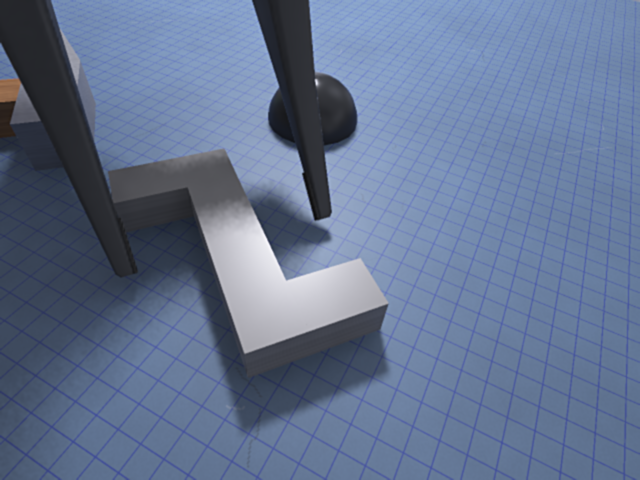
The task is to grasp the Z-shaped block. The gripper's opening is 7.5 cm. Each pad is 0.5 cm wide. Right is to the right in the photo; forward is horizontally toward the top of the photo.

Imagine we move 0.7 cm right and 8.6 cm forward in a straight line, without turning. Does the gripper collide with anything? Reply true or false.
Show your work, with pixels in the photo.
Path of the gripper's tip: (233, 244) to (268, 126)
Height above the table: 0.6 cm to 0.6 cm
After 1.5 cm, a finger hits the Z-shaped block at (131, 199).
Answer: true
